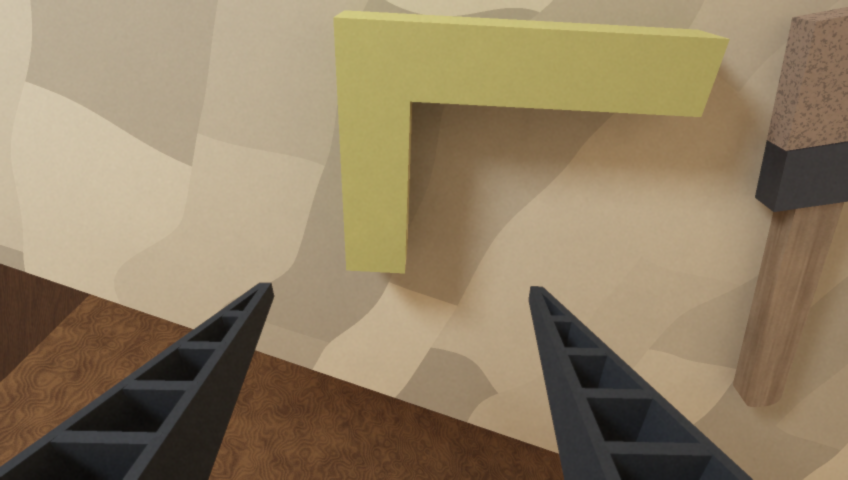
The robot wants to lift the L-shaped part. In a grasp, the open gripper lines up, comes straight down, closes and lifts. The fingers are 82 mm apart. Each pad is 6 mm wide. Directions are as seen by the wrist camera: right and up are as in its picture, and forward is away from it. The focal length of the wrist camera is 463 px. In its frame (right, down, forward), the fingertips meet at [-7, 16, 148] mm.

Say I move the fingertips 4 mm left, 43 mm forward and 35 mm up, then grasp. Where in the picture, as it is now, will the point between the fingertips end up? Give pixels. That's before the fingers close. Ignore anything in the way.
[396, 195]

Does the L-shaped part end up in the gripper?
Yes.

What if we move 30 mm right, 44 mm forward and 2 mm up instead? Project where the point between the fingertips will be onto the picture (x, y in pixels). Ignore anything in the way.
[478, 274]

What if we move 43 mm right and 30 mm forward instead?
[515, 282]

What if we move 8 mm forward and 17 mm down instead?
[401, 337]

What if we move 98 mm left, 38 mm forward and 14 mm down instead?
[161, 315]
